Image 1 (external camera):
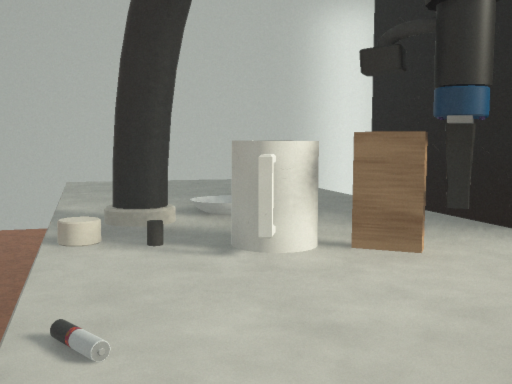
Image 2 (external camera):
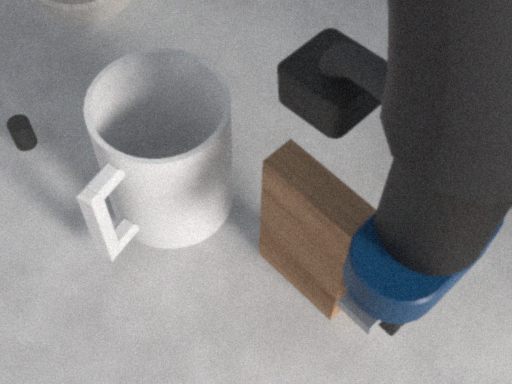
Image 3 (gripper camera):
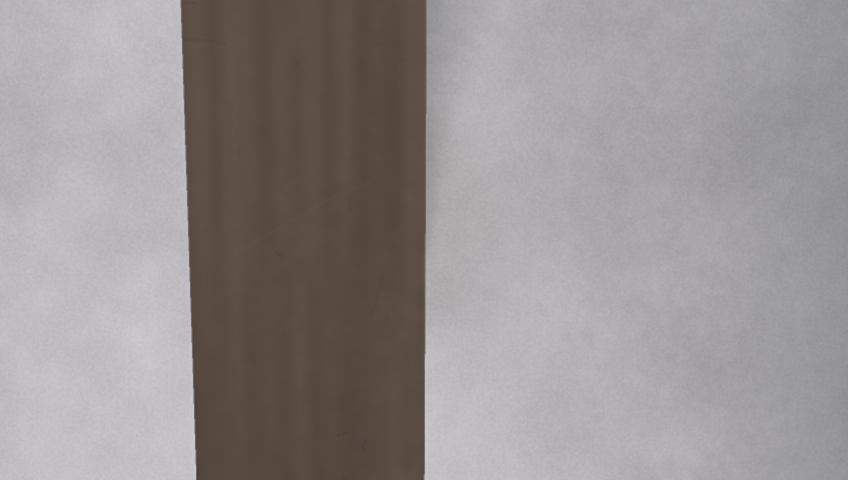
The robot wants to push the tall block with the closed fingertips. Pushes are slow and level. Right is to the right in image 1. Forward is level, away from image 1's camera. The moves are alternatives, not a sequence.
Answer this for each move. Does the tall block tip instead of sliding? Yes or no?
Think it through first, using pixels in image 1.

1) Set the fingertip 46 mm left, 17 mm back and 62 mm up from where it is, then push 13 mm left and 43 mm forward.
Center of mass: (389, 190)
Path: (415, 140) to (389, 140)
The push is 105 mm up, and the edge of the base is 13 mm past the center of mass.
Tipping takes table friction over about 0.1, and most tables have more.
Answer: Yes

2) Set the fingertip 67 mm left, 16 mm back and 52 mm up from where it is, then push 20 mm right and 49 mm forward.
Center of mass: (389, 190)
Path: (391, 151) to (399, 150)
The push is 96 mm up, and the edge of the base is 12 mm past the center of mass.
Tipping takes table friction over about 0.1, and most tables have more.
Answer: Yes
